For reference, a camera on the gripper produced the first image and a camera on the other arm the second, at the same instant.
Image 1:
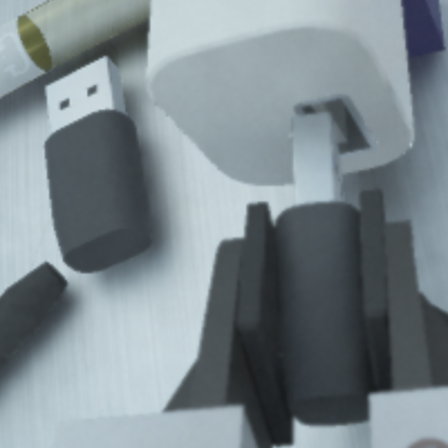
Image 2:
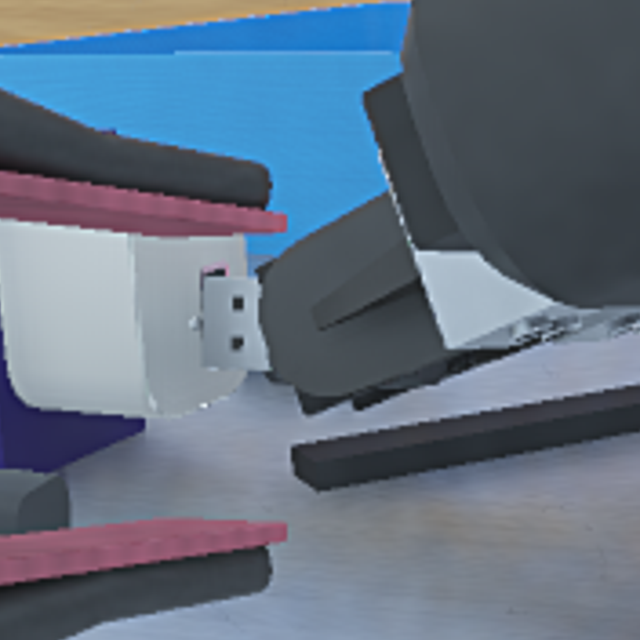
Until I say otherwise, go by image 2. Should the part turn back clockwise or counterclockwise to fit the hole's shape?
counterclockwise
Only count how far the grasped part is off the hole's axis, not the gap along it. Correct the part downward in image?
No
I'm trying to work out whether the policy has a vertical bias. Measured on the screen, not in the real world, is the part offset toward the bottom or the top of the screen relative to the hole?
Bottom
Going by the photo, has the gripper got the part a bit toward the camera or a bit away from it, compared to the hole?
A bit toward the camera, 3 mm.
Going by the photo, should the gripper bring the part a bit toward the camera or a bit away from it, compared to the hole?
A bit away from the camera, 3 mm.
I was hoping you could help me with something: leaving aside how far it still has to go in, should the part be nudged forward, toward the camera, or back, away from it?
back
